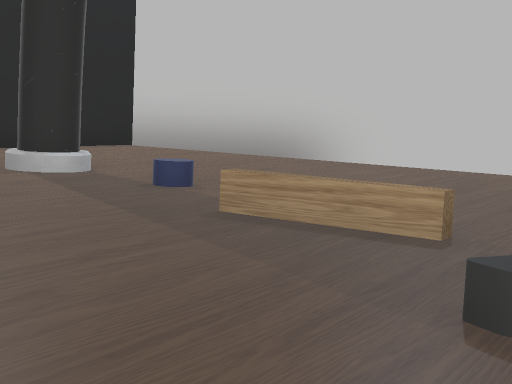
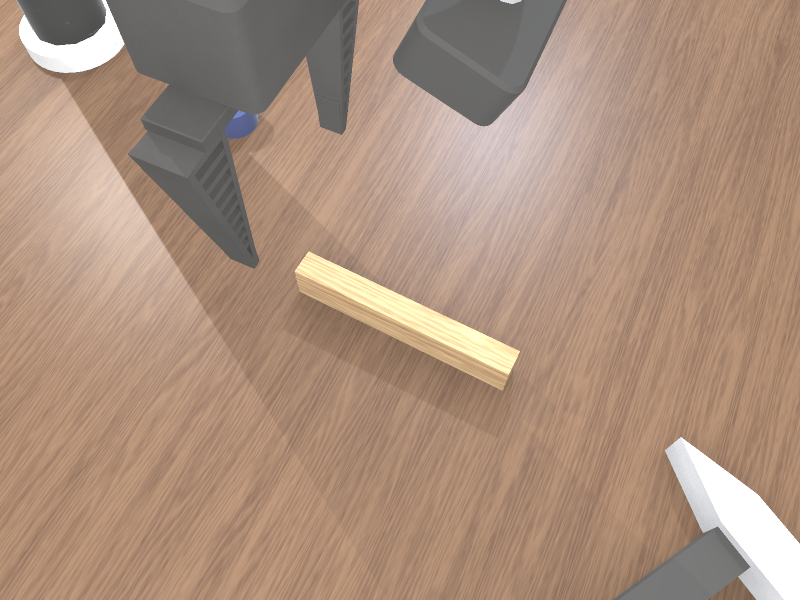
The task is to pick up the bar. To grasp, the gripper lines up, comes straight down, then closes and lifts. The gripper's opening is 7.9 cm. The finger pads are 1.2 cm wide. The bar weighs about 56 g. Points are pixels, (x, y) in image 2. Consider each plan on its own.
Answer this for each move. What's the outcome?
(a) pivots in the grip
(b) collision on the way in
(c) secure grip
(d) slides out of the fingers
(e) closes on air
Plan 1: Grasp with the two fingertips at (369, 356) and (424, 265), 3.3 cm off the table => e
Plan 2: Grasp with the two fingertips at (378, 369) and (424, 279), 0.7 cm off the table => c
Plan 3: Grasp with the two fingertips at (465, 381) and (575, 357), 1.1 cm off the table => d
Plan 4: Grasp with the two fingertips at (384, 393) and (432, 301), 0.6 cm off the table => c
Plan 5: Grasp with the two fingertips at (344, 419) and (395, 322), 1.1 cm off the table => b
